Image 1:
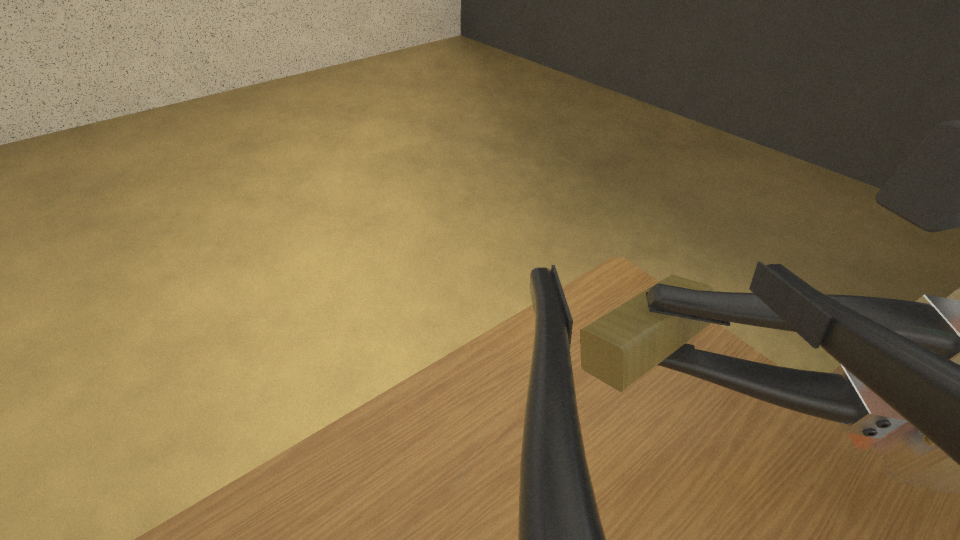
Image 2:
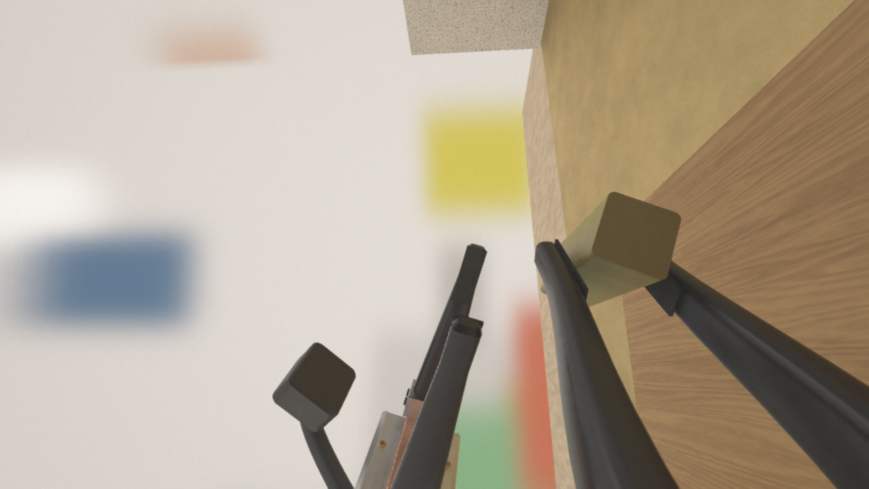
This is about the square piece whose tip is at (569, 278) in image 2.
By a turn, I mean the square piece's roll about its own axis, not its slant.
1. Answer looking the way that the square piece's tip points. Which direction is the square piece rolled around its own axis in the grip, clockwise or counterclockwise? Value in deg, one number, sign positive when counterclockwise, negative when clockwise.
-23

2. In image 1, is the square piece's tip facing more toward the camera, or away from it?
Toward
